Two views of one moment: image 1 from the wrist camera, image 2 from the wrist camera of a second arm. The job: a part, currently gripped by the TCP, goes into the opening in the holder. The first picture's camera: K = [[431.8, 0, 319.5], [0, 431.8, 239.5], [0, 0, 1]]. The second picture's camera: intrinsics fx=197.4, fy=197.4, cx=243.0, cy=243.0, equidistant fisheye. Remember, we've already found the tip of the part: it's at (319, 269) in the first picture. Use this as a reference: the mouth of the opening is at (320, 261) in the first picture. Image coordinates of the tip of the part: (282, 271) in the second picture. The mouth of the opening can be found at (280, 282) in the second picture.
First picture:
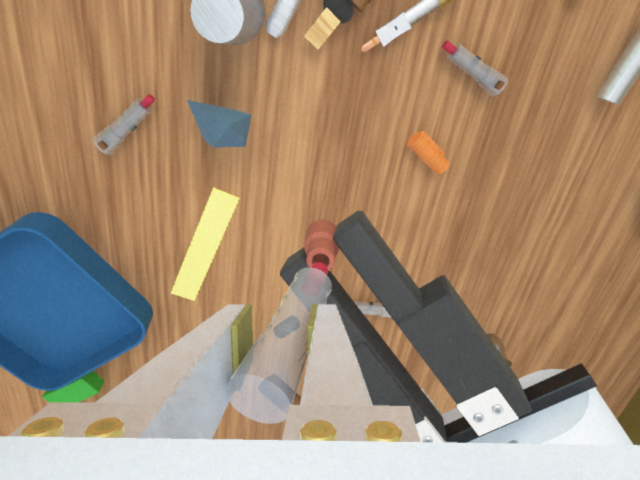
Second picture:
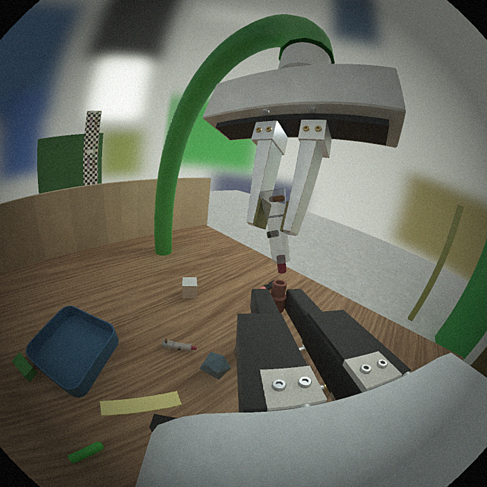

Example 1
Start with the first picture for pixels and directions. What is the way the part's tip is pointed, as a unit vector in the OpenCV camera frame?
[0.26, -0.50, 0.83]

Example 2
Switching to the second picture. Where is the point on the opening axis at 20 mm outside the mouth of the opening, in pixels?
(284, 255)

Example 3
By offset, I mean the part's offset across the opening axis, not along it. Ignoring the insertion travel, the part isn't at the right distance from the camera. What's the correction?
Bring it closer to the camera.

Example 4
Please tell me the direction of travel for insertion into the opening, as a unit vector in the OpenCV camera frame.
[-0.08, 0.96, 0.28]

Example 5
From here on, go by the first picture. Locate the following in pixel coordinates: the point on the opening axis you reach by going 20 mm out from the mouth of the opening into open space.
(318, 291)

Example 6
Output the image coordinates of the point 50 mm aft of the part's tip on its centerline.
(265, 383)

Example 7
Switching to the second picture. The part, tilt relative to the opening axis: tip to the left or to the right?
Right

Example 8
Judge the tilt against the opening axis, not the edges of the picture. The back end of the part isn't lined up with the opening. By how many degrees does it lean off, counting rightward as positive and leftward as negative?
-14°

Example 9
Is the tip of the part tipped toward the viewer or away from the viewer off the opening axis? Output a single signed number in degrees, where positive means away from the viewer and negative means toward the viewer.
0

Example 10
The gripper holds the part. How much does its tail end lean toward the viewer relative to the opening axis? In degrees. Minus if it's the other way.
0

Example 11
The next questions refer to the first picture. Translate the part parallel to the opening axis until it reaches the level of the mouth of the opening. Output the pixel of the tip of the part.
(320, 258)

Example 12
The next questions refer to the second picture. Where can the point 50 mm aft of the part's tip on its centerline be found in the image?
(273, 198)

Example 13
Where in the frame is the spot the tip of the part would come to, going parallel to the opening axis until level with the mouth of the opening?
(280, 281)

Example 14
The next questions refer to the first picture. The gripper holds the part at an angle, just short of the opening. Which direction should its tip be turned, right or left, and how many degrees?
Left, 13 degrees

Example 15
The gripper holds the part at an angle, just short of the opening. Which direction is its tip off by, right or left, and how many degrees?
Right, 13 degrees
